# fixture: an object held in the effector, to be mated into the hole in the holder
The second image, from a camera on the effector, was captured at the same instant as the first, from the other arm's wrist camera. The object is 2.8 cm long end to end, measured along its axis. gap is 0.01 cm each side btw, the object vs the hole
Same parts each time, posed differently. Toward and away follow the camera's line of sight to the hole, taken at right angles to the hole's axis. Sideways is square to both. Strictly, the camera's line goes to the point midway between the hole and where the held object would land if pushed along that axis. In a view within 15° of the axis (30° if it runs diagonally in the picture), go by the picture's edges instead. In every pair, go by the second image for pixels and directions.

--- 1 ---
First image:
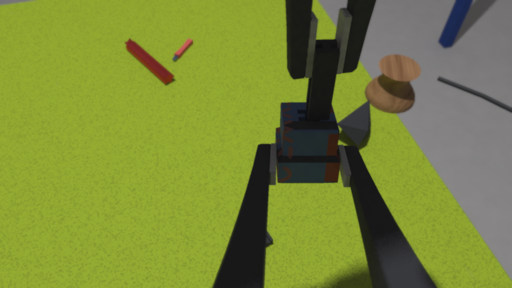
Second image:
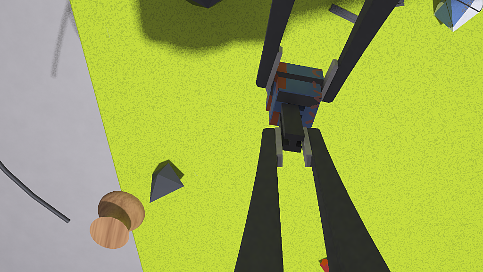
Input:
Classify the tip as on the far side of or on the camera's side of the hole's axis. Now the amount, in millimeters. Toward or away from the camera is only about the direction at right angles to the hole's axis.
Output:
Camera's side, 1 mm
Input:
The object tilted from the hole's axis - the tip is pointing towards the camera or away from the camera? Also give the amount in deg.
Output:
Away, 10 degrees
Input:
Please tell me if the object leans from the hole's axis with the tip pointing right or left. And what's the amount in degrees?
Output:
Left, 3 degrees
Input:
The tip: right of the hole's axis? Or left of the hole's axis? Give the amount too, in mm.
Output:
Left, 3 mm
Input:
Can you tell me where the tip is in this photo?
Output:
[288, 111]

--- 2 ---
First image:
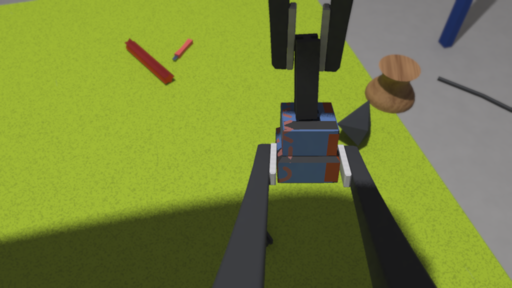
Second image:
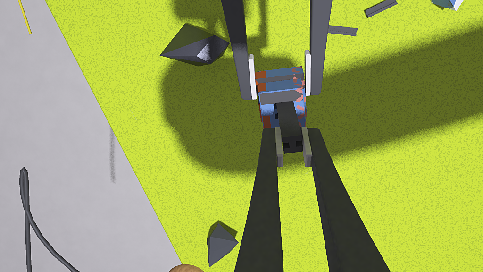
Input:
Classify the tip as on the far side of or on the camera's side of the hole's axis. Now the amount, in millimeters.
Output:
Camera's side, 1 mm
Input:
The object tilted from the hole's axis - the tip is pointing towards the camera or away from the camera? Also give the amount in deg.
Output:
Towards, 2 degrees
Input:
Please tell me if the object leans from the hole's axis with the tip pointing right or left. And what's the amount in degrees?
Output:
Left, 2 degrees
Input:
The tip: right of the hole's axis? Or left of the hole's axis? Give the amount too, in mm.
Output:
Right, 1 mm
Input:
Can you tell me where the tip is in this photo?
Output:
[285, 109]

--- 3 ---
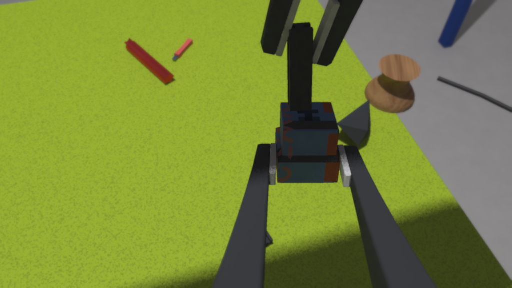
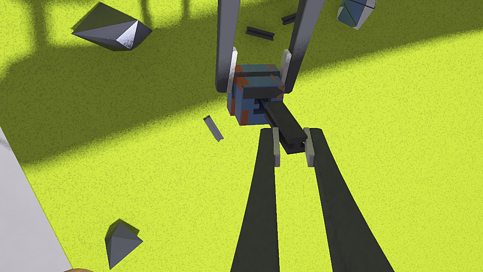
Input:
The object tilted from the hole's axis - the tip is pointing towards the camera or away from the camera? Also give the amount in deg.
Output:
Towards, 4 degrees
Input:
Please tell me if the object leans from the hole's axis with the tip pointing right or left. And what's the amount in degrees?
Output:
Left, 1 degree
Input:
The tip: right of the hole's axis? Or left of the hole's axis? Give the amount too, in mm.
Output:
Right, 3 mm
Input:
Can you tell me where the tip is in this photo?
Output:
[273, 108]

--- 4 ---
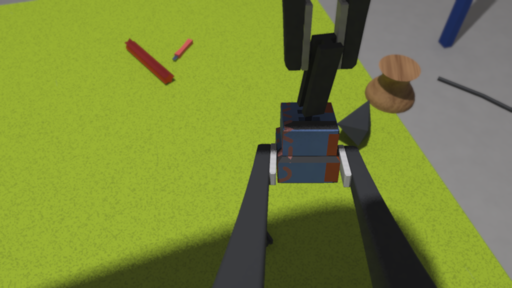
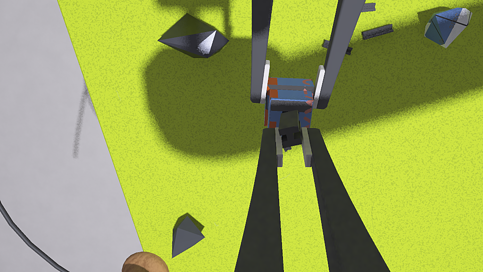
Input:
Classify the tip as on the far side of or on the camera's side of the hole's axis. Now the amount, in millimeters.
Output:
Camera's side, 2 mm
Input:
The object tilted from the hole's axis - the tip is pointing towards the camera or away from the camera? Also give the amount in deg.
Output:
Away, 14 degrees
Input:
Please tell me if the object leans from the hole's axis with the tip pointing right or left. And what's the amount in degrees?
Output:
Right, 2 degrees
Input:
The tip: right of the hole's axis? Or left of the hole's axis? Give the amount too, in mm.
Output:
0 mm
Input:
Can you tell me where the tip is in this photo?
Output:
[290, 119]
